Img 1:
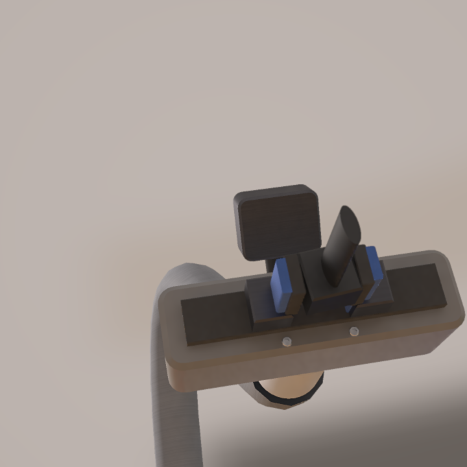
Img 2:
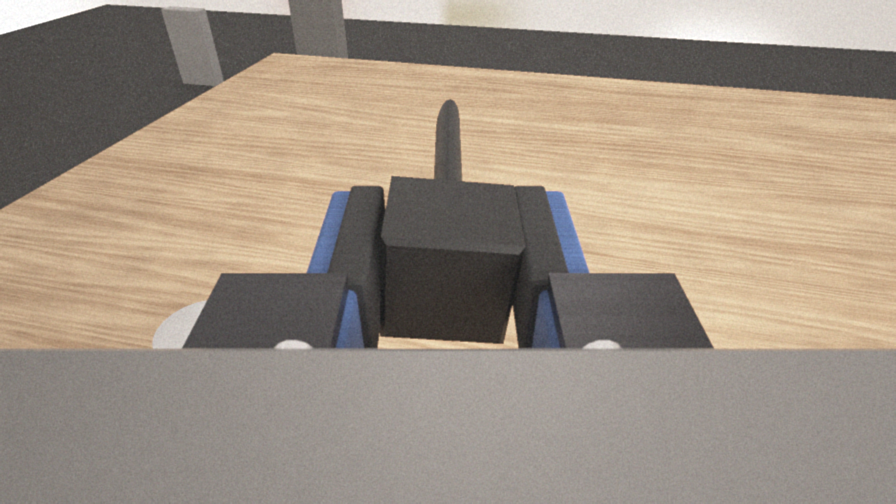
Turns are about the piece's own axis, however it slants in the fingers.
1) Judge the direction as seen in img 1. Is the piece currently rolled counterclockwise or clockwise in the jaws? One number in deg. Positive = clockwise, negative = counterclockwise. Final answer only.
-5
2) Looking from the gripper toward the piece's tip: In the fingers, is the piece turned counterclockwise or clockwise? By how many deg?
5 deg clockwise
